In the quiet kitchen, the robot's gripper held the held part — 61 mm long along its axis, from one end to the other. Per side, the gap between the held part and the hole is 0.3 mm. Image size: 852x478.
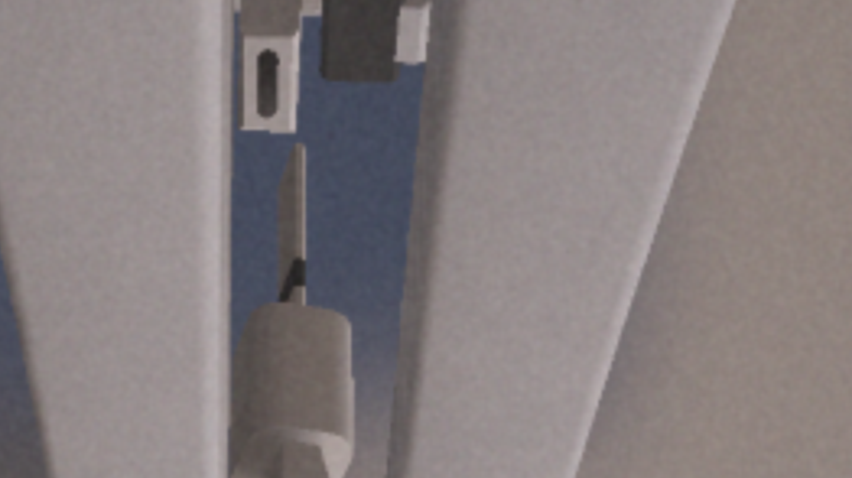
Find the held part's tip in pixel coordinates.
[291, 167]
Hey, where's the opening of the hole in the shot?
[267, 84]
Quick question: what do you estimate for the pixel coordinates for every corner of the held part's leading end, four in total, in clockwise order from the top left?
[294, 141], [306, 143], [288, 191], [276, 189]
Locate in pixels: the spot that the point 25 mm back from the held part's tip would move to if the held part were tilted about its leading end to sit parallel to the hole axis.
[277, 427]
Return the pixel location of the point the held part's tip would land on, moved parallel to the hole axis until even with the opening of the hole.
[293, 122]
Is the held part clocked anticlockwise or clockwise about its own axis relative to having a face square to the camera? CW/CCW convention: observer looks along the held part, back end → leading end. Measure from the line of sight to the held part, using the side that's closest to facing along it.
Clockwise
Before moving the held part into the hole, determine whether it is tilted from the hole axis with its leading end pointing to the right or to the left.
Left
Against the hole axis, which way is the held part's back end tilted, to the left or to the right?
Right
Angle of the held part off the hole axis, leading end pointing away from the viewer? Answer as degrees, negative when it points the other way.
-8.8
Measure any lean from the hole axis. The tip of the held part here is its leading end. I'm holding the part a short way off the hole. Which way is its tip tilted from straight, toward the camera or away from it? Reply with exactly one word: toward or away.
toward
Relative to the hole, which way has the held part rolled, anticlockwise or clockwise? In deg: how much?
Clockwise, 13.5 degrees
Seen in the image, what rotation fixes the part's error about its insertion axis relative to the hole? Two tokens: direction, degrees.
anticlockwise 13.5
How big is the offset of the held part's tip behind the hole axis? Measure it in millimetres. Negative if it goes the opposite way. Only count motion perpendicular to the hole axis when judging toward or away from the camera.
2.8
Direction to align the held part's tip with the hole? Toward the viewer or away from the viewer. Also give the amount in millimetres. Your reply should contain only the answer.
Toward, 2.8 mm
